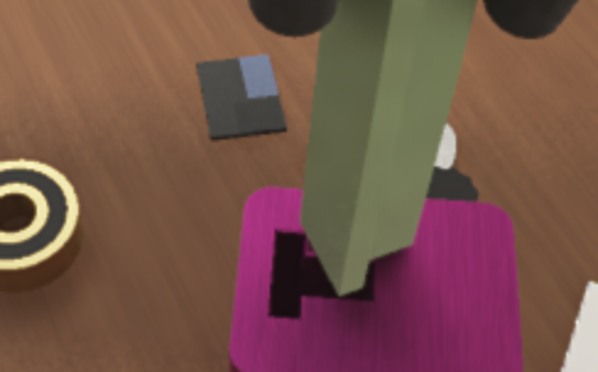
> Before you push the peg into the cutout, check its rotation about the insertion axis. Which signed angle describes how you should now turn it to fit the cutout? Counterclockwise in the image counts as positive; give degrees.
-27°
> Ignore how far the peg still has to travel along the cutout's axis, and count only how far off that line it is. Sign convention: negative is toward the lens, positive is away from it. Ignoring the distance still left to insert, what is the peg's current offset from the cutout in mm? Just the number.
8.8
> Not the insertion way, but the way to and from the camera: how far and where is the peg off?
8.8 mm too far from the camera
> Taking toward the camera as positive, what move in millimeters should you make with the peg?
8.8 mm
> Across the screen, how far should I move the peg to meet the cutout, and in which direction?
6.6 mm to the left
